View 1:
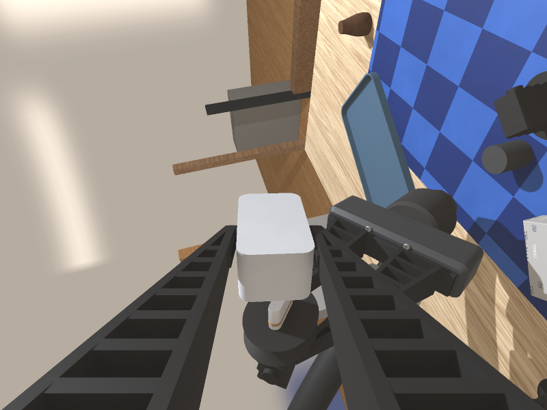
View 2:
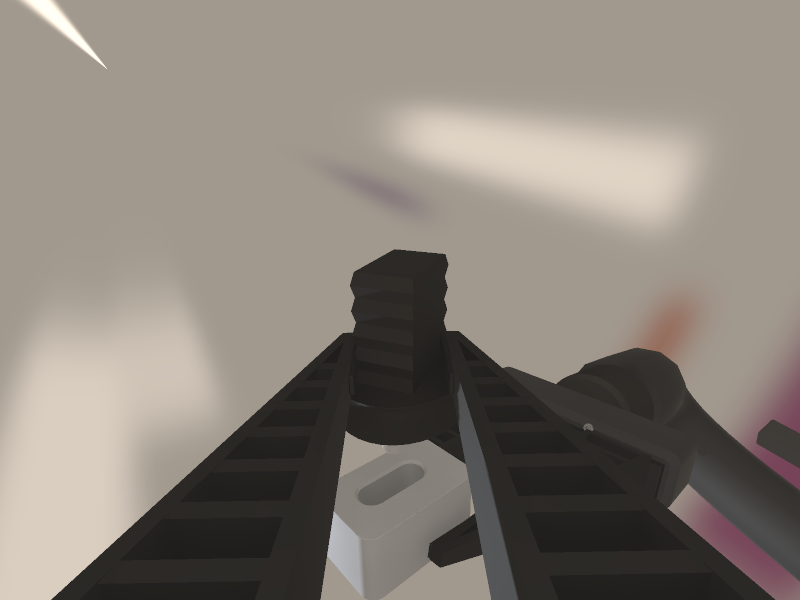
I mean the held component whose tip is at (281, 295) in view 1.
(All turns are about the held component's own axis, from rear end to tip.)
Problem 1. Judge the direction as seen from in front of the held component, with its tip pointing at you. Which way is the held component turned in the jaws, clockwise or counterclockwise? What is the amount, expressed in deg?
Counterclockwise, 23°
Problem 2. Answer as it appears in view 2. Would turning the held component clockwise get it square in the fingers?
No
